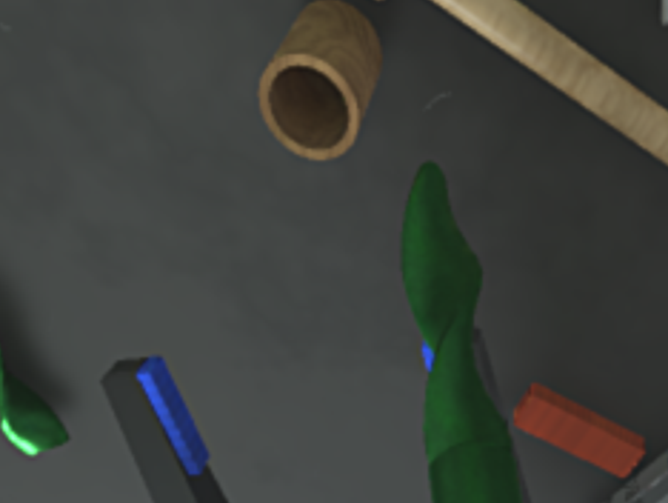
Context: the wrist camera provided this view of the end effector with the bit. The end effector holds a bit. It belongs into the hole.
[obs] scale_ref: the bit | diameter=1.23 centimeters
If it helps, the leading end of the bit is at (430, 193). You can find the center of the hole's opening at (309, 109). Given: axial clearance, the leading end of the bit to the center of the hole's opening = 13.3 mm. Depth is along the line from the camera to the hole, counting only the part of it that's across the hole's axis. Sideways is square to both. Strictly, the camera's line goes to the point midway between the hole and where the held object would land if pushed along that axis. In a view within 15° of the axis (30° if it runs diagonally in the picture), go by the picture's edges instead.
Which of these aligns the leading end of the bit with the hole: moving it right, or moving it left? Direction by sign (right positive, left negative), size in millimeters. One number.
-21.0

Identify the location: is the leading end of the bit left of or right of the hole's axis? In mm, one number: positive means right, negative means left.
21.0

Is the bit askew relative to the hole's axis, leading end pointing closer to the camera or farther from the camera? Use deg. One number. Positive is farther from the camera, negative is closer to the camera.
-12

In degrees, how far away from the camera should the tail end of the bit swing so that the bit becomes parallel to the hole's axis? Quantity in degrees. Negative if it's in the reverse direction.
-12

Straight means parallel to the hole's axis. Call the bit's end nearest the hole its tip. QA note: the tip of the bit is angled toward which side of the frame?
Left
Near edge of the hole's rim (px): (320, 70)
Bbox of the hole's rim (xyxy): [268, 65, 349, 150]
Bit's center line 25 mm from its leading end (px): (449, 319)
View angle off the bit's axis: 42°
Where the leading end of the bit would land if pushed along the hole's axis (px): (438, 157)
